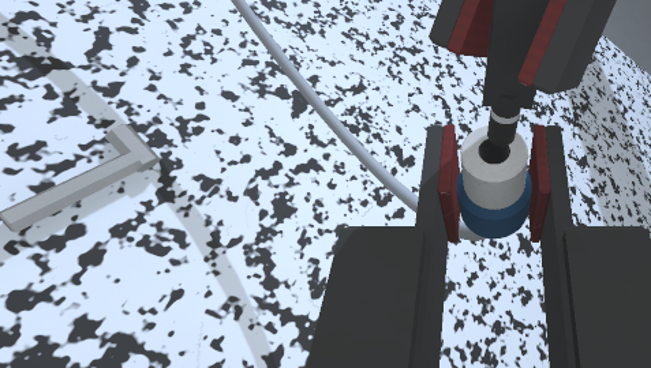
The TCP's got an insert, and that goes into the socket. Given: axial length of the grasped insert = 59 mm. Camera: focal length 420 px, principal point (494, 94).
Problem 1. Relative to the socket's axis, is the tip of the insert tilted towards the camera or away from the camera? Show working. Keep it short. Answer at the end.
If it were straight, the insert would be seen about 36° from end-on
It's seen about 39° from end-on
Its rear end leans 39 - 36 = 3° away from the camera, so its tip points towards the camera
Final answer: towards

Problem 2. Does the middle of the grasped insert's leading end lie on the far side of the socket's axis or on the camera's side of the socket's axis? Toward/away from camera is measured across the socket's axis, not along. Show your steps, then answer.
Tip at (500, 135), socket at (494, 150)
Gap along the axis ≈ 0.7 mm
Pushed straight in, it lands at (500, 137)
Its miss has a component of 13.0 px away from the camera
Scale that way ≈ 4.29 px/mm
Offset = 13.0 / 4.29 = 3.0 mm
Final answer: far side

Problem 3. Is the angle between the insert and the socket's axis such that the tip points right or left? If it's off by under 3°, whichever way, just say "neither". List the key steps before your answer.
Tip at (500, 135)
20 mm back along its center line: (514, 57)
If it were straight, that would be at (502, 61)
The difference has a component of 12.0 px right
At about 6.28 px/mm, that's 12.0 / 6.28 = 1.9 mm
Its rear end leans asin(1.9 / 20) = 5° that way, so its tip points left
Final answer: left

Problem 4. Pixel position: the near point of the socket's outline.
(494, 163)

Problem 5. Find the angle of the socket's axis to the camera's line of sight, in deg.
34°

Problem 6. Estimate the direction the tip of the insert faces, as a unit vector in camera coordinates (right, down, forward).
[-0.10, 0.69, 0.71]

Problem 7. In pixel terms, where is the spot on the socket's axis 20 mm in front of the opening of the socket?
(494, 78)
